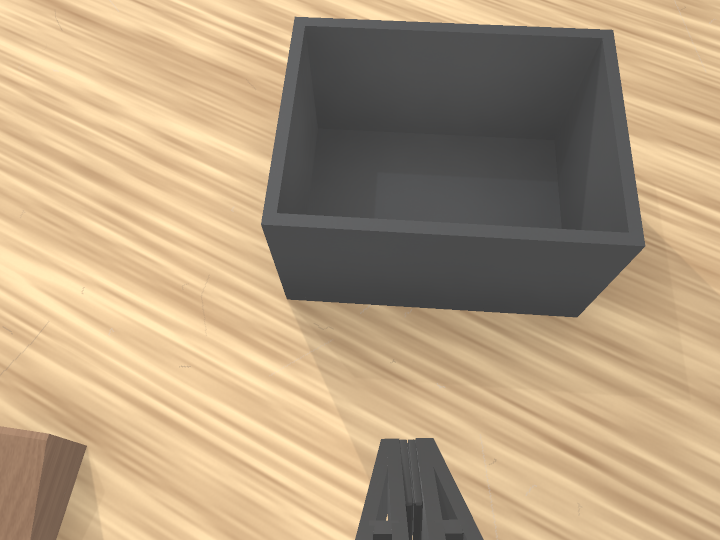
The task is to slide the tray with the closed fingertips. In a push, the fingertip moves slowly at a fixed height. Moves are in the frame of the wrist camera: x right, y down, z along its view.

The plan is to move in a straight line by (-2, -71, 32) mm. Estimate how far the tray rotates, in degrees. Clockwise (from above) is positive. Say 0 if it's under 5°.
9

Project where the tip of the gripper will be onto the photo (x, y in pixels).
(390, 196)

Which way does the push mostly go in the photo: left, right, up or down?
up

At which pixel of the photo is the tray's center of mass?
(439, 181)

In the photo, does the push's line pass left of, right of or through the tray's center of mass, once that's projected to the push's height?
Left of it

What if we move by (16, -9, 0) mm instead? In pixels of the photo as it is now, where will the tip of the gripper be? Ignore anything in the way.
(468, 424)
